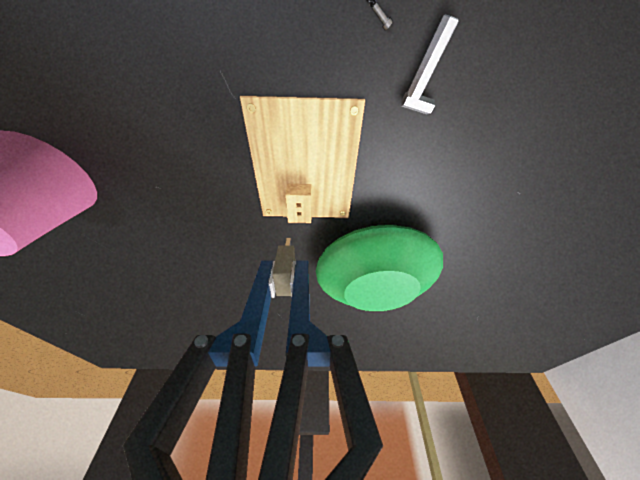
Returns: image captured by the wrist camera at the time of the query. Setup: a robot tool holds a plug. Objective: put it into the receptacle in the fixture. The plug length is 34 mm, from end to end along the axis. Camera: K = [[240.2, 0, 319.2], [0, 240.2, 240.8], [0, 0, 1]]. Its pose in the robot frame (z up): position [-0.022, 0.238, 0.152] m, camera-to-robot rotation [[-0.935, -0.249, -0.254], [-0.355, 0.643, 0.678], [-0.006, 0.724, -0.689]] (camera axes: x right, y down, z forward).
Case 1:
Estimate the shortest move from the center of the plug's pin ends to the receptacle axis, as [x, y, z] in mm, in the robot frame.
[-3.2, -2.6, 0.0]

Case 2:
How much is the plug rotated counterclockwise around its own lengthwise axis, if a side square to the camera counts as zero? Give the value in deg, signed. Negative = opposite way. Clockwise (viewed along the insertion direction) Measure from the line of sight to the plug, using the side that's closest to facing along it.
11

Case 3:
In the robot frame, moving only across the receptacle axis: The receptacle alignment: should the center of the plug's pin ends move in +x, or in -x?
-x

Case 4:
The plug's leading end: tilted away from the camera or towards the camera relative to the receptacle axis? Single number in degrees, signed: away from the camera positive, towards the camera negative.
8

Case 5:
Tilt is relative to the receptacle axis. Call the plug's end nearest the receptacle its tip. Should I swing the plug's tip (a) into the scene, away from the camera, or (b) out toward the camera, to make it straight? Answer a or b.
b

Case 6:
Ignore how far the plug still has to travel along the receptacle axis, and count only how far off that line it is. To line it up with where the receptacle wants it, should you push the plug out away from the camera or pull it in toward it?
Pull in

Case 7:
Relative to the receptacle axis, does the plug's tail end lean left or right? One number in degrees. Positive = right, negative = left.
-1

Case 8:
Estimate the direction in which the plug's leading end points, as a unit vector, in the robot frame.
[-0.05, 0.13, -0.99]

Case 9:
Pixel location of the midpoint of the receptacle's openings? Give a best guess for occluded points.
(298, 209)

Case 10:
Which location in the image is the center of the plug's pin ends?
(289, 244)

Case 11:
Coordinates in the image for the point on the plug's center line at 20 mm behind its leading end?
(285, 266)

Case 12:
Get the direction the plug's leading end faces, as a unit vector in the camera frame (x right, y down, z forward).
[0.00, -0.62, 0.78]

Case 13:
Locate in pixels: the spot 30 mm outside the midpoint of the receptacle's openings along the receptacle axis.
(295, 239)

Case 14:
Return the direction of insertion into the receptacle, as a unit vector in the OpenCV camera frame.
[0.01, -0.72, 0.69]

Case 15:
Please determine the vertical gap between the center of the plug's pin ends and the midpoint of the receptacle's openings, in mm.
33.0

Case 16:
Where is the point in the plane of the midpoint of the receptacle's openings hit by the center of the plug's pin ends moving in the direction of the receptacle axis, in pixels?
(293, 211)
